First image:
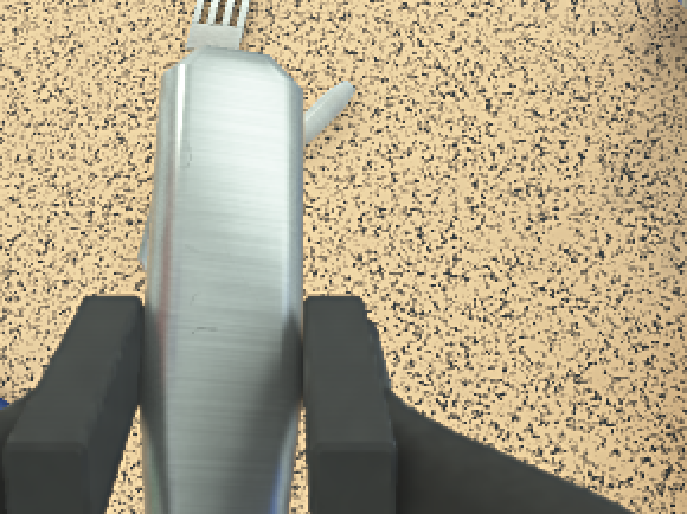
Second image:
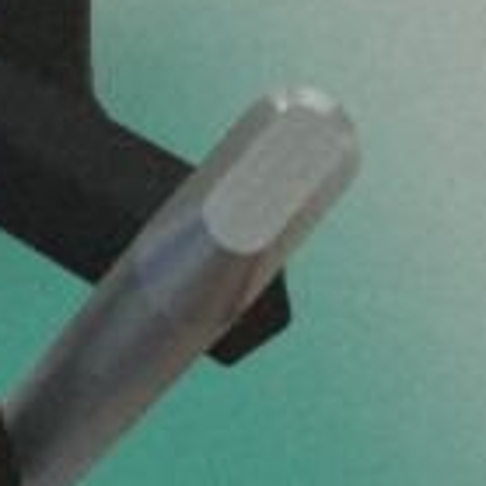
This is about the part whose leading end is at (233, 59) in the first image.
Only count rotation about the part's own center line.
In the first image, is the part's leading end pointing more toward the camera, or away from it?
Away

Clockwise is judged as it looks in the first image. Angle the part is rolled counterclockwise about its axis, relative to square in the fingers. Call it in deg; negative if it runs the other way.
-14

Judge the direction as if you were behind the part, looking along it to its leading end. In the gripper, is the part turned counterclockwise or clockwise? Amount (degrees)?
14° clockwise

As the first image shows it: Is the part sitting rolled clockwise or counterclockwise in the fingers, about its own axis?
Clockwise
